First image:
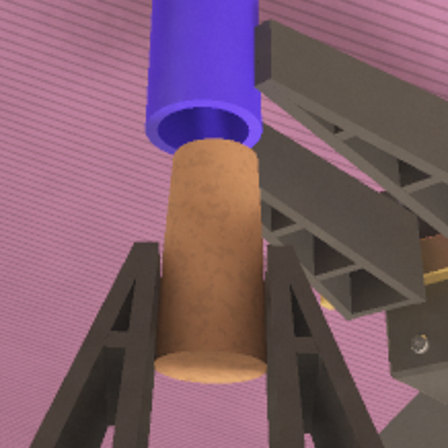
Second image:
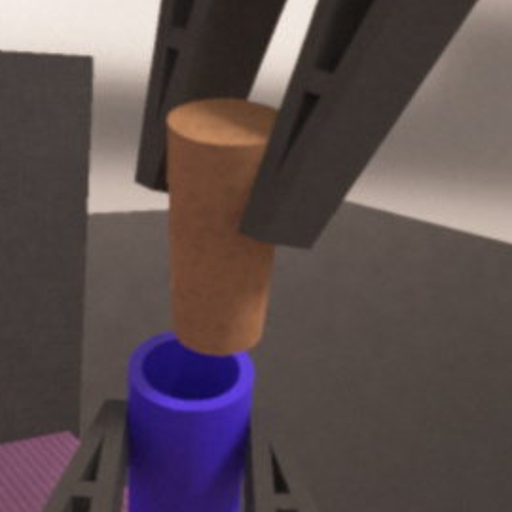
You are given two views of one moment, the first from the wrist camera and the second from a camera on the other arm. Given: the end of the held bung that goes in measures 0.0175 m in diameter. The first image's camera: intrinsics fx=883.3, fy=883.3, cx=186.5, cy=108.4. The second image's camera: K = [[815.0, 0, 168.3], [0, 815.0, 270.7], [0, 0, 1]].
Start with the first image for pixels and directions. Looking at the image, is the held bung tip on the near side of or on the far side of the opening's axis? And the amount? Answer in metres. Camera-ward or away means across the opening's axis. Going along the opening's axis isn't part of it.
near side, 0.0037 m
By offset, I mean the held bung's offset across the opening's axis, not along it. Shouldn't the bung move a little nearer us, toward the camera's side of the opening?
No
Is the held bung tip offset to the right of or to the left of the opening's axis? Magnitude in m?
right, 0.0023 m
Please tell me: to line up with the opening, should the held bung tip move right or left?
left
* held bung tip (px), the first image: [215, 160]
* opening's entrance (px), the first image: [203, 131]
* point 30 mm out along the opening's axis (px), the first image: [201, 278]
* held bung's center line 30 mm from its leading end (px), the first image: [211, 317]
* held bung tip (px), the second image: [217, 327]
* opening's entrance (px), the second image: [190, 367]
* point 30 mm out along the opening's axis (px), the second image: [198, 221]
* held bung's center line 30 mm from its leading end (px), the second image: [226, 171]
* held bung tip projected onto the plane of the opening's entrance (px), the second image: [214, 365]
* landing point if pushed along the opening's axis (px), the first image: [215, 121]
